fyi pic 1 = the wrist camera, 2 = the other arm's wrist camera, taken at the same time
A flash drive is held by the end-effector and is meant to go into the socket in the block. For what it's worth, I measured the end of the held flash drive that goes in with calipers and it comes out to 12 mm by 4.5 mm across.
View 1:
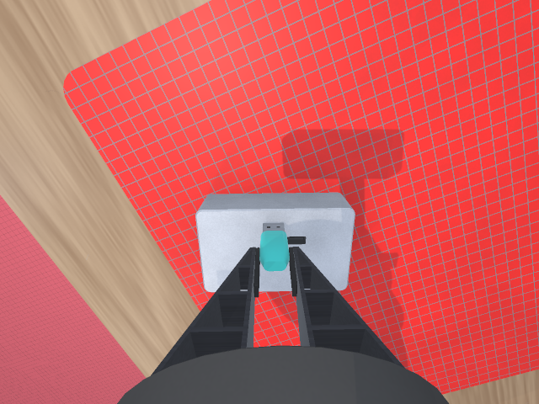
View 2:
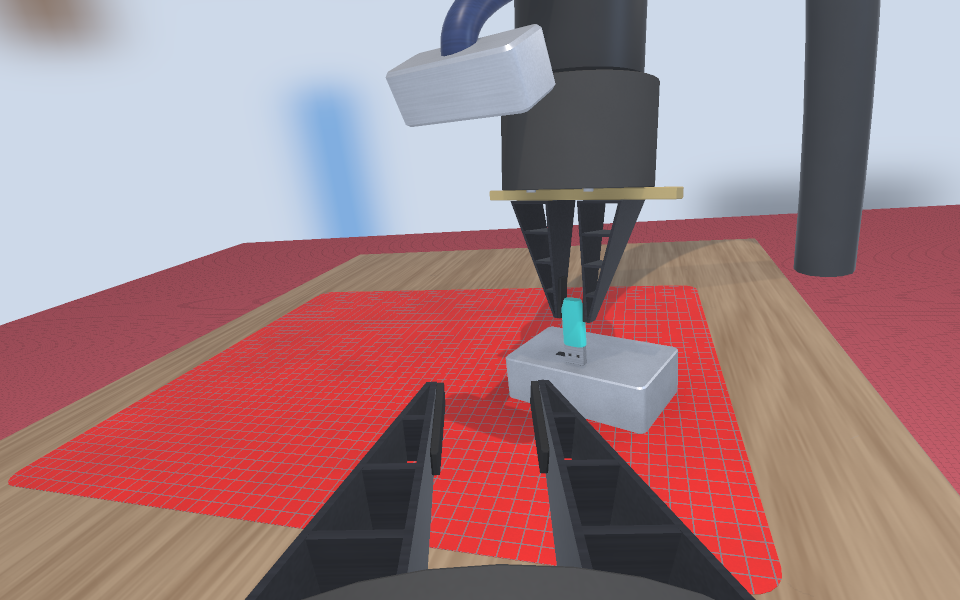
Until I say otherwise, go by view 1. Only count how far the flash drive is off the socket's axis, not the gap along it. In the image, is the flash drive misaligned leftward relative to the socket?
Yes
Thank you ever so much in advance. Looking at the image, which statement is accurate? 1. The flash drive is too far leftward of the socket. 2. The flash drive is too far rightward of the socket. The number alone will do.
1
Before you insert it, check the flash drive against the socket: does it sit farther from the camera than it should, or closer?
Closer
